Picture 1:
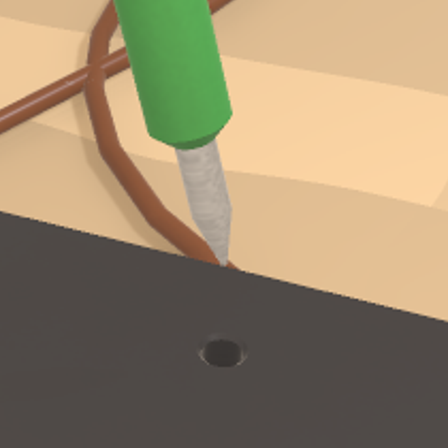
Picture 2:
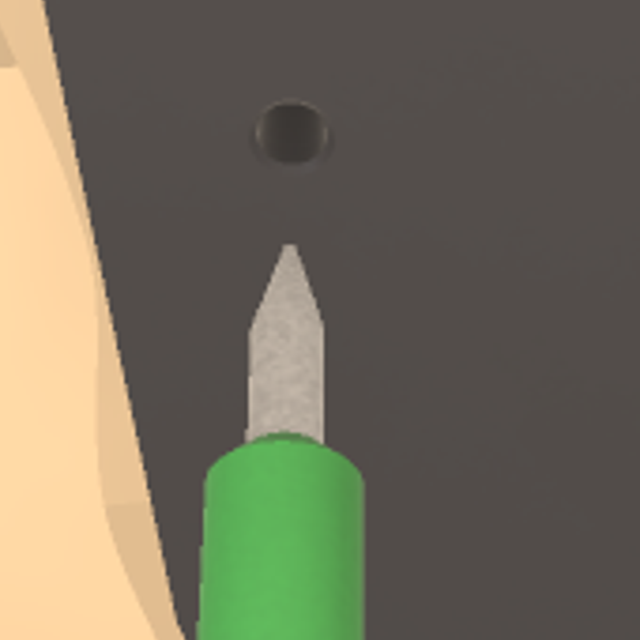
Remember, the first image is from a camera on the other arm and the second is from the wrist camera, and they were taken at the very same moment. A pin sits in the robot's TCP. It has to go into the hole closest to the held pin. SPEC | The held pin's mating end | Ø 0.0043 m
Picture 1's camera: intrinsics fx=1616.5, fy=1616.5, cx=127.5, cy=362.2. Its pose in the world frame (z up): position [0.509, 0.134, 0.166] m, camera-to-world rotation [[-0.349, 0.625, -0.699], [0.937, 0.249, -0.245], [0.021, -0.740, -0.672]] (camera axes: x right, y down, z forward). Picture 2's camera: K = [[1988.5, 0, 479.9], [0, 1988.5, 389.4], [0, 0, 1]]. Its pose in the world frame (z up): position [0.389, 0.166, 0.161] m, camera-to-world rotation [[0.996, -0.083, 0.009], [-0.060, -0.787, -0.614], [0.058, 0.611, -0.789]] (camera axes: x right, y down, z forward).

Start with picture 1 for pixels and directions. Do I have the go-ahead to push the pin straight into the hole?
Not yet. Swing the pin's rear end 15.4° right and 6.4° to the near side, pivoting on its leading end. Shift the pin 0.6 mm right. Then slide it straight in.
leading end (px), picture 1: [224, 264]
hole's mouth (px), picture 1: [222, 349]
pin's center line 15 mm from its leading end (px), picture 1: [194, 139]
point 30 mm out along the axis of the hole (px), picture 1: [241, 122]
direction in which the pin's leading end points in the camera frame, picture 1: [0.23, 0.80, 0.55]
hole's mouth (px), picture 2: [291, 138]
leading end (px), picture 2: [289, 247]
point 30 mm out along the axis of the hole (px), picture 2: [282, 425]
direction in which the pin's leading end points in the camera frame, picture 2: [-0.04, -0.81, 0.58]
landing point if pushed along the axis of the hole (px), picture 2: [293, 145]
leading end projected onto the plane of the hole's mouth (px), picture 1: [217, 348]

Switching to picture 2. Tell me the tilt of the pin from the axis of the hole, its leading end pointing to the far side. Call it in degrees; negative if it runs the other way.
-16.7

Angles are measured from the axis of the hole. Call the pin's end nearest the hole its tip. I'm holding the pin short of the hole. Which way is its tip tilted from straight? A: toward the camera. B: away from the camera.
A
